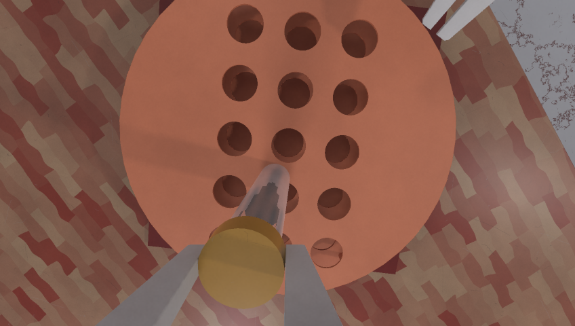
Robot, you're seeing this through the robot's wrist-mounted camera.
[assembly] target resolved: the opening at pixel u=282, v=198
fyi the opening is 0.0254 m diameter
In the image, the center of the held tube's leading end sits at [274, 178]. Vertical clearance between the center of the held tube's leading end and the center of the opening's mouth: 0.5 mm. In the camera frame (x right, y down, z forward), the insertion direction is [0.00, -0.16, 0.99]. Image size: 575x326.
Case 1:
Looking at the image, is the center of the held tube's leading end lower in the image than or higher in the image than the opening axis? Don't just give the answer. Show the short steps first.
Tip at [274, 178], opening at [282, 198]
Gap along the axis ≈ 0.5 mm
Pushed straight in, it lands at [274, 178]
Its miss has a component of 19.8 px toward the top of the picture
Scale that way ≈ 1.3 px/mm
Offset = 19.8 / 1.3 = 15.2 mm
Answer: higher
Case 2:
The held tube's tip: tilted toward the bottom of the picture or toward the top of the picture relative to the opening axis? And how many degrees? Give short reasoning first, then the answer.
Tip at [274, 178]
50 mm back along its center line: [267, 197]
If it were straight, that would be at [270, 196]
The difference has a component of 1.1 px toward the bottom of the picture
At about 1.7 px/mm, that's 1.1 / 1.7 = 0.6 mm
Its tail end leans asin(0.6 / 50) = 1° that way, so its tip points toward the top of the picture
Answer: 1° up
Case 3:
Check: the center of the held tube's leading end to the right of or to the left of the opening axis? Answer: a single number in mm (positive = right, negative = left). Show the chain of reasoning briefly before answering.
Tip at [274, 178], opening at [282, 198]
Gap along the axis ≈ 0.5 mm
Pushed straight in, it lands at [274, 178]
Its miss has a component of 7.1 px left
Scale that way ≈ 1.34 px/mm
Offset = 7.1 / 1.34 = 5.3 mm
Answer: -5.3
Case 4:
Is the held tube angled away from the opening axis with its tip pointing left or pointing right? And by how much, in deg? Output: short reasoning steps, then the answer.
Tip at [274, 178]
50 mm back along its center line: [267, 197]
If it were straight, that would be at [270, 196]
The difference has a component of 3.2 px left
At about 1.75 px/mm, that's 3.2 / 1.75 = 1.8 mm
Its tail end leans asin(1.8 / 50) = 2° that way, so its tip points right
Answer: 2° right
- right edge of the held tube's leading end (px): [288, 178]
